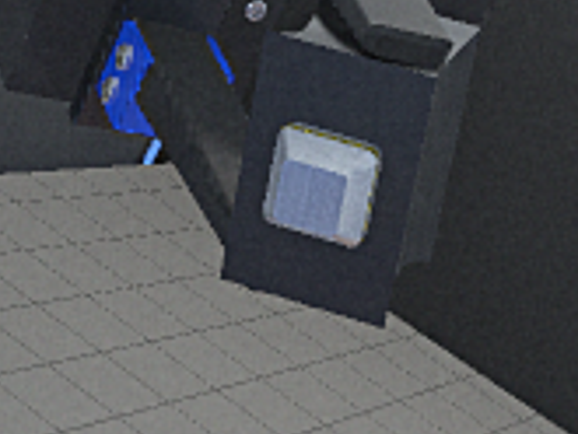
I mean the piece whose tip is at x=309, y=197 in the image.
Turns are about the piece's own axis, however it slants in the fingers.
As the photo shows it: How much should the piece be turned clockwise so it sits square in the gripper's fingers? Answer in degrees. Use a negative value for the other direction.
13
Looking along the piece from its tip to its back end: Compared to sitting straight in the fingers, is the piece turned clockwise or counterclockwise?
counterclockwise
